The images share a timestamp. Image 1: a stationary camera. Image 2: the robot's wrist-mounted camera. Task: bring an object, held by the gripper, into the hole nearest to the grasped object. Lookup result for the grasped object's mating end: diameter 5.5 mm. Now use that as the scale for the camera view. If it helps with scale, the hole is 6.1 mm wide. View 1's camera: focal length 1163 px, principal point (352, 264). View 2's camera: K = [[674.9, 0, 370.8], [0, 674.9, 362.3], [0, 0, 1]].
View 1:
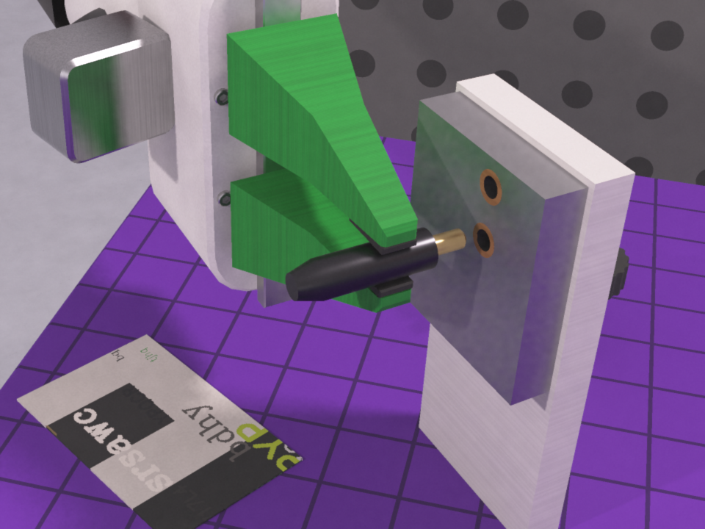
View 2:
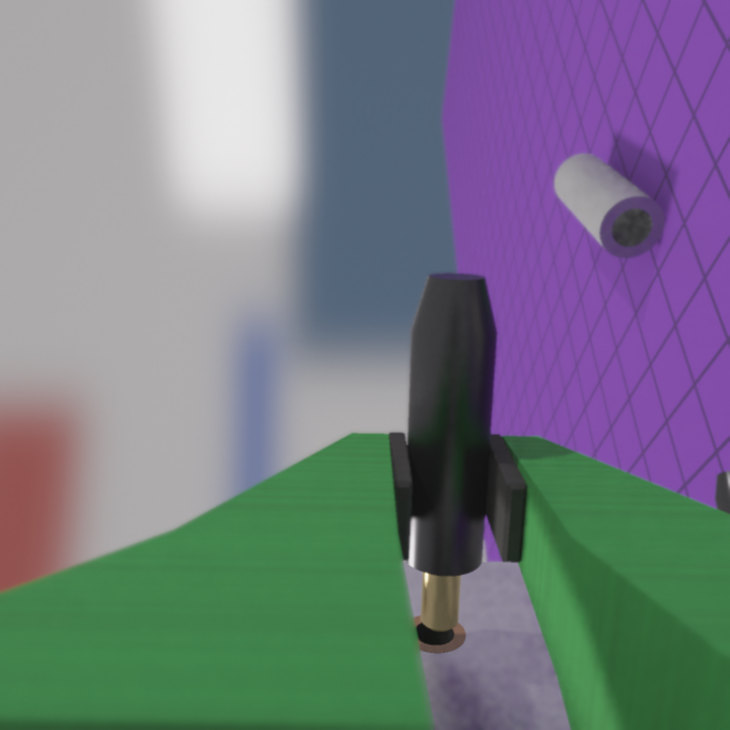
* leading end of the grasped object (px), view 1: (462, 237)
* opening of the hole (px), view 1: (483, 240)
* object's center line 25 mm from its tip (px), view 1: (380, 261)
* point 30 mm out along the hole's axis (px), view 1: (385, 268)
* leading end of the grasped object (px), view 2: (439, 623)
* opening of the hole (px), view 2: (434, 632)
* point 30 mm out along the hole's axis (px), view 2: (439, 445)
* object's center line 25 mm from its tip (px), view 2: (447, 461)
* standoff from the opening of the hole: 4.2 mm
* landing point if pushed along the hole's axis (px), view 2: (438, 648)
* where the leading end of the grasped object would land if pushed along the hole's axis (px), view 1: (475, 233)
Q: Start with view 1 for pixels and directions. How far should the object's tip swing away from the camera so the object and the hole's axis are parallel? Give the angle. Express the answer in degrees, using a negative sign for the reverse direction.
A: 1
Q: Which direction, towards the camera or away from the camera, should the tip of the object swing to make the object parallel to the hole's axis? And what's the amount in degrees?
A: 1° away
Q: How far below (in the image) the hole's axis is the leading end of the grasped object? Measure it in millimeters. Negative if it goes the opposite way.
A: -2.2
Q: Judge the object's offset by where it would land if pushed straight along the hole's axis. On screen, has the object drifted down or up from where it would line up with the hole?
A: Up
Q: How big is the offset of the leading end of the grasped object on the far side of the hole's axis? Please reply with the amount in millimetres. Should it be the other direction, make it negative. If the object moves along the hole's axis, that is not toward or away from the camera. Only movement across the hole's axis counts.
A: 3.0
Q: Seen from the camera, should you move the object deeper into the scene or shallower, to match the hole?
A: Shallower
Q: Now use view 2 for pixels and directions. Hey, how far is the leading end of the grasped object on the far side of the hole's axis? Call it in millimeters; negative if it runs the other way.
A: -3.7
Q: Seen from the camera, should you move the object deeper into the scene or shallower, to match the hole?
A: Deeper
